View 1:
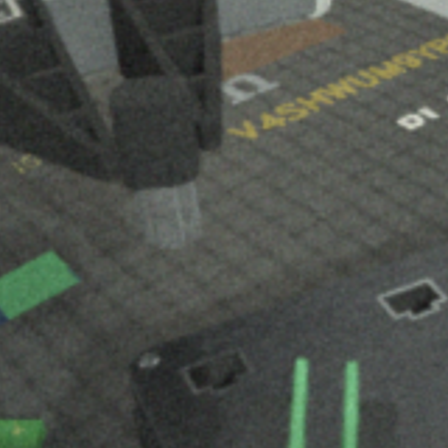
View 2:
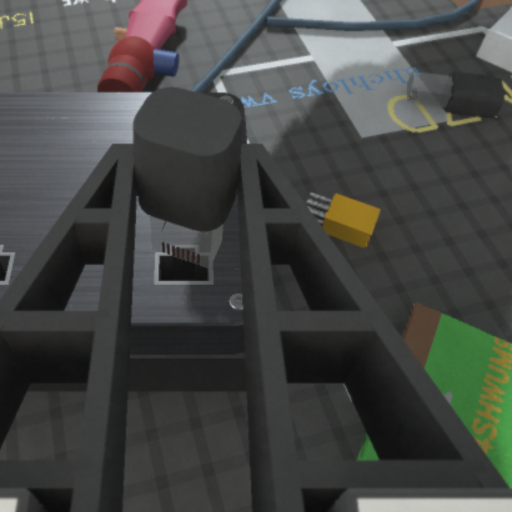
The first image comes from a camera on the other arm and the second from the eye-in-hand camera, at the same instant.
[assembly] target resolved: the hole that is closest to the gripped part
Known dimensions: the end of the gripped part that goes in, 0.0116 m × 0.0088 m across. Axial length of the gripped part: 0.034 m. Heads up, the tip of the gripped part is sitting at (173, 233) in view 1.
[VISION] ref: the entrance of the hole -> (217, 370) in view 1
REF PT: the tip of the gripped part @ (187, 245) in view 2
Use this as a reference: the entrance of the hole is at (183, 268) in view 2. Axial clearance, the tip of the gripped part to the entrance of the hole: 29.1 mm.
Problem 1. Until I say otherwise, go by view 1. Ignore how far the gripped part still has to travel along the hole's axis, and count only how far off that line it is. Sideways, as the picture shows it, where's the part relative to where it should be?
Too far left
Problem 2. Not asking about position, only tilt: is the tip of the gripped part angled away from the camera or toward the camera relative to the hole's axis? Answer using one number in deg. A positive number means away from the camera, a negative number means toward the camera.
-1
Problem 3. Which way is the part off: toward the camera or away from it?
Away from the camera, 12.6 mm.
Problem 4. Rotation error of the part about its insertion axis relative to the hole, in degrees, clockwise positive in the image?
+22
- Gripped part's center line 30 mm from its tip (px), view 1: (150, 107)
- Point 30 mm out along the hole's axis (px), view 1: (197, 261)
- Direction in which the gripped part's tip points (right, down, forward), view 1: [0.01, 0.73, 0.69]
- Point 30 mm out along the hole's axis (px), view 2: (183, 189)
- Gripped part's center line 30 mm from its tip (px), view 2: (187, 136)
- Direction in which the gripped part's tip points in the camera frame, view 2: [0.00, 0.61, 0.79]
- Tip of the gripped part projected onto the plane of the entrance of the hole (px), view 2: (187, 317)
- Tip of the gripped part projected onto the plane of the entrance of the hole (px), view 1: (193, 336)
